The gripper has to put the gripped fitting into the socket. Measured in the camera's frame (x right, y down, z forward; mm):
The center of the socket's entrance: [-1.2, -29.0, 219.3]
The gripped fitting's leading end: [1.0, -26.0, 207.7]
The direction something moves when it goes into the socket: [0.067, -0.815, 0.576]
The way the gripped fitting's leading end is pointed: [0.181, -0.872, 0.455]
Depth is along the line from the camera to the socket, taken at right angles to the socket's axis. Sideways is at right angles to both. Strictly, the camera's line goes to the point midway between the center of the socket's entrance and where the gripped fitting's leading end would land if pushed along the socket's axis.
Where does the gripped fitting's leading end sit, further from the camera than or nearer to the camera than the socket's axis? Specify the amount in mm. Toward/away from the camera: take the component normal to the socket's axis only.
7.8 mm nearer

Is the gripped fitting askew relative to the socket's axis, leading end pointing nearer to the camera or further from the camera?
nearer

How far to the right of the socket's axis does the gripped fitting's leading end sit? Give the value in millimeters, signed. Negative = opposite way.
2.3

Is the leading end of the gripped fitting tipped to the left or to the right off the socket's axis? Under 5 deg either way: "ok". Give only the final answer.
right
